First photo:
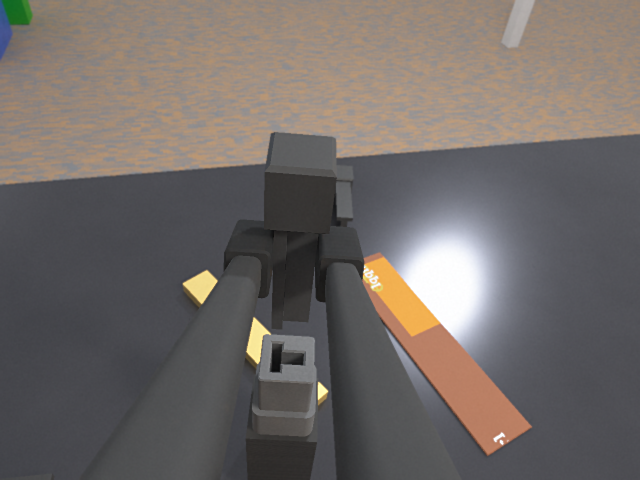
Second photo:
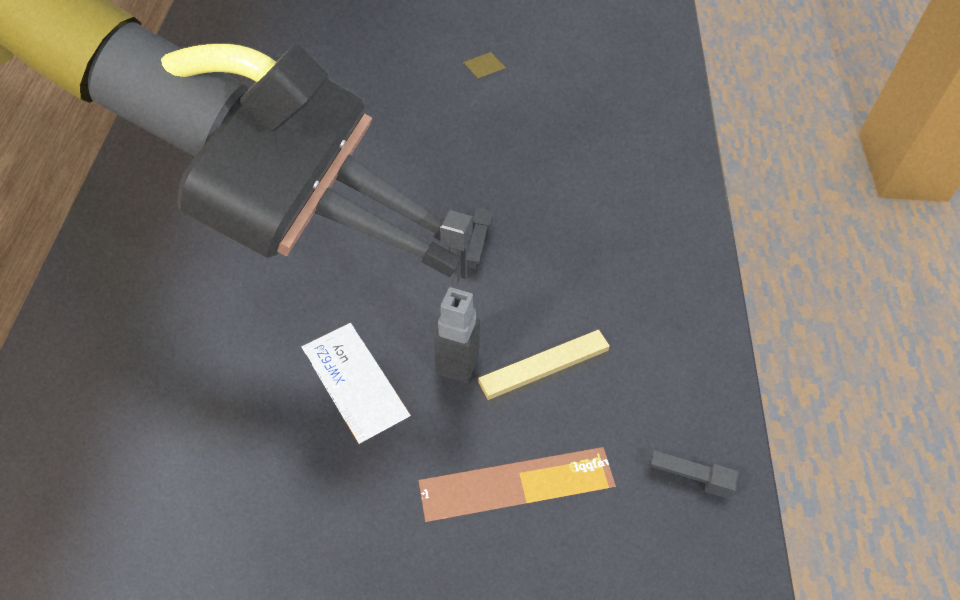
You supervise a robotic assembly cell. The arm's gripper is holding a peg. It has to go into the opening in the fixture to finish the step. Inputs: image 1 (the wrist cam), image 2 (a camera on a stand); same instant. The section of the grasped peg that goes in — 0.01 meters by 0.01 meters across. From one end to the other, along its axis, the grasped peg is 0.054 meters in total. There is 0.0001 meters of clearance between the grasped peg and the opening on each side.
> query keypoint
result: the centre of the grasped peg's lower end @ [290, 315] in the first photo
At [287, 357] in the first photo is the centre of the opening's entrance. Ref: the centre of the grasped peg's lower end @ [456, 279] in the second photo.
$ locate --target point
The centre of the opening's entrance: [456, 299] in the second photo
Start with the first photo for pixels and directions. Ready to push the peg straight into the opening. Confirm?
Yes. It's lined up and straight, so slide it straight in.
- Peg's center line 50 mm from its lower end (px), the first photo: [301, 167]
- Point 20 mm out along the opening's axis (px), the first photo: [290, 318]
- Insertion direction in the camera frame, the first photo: [-0.09, 0.72, 0.69]
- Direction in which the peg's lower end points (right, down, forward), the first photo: [-0.09, 0.72, 0.69]
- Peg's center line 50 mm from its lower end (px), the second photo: [456, 225]
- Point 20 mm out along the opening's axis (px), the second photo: [456, 280]
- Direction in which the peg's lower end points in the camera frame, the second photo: [-0.02, 0.58, 0.81]
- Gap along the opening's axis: 21 mm
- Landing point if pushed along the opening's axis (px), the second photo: [456, 299]
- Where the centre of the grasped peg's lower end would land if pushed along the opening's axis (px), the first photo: [287, 357]
